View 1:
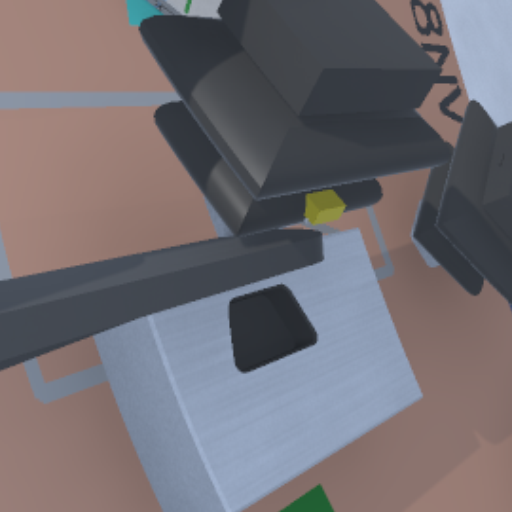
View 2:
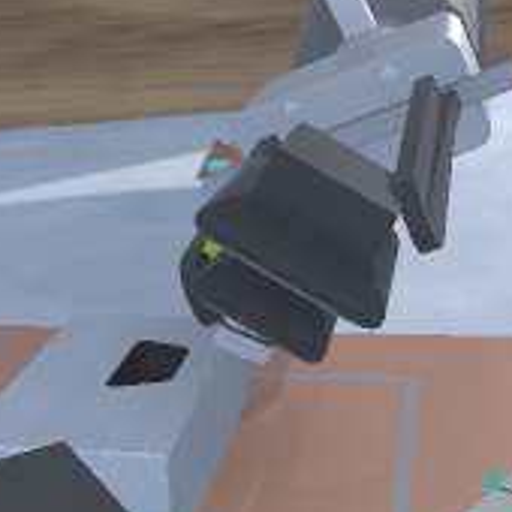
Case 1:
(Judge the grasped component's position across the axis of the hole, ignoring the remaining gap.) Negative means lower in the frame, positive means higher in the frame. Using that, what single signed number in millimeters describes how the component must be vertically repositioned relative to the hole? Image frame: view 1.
-23 mm

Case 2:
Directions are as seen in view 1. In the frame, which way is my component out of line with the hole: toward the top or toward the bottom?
top

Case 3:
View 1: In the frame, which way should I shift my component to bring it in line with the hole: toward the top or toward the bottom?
bottom

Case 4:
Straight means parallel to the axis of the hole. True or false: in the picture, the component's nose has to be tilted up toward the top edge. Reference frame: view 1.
True
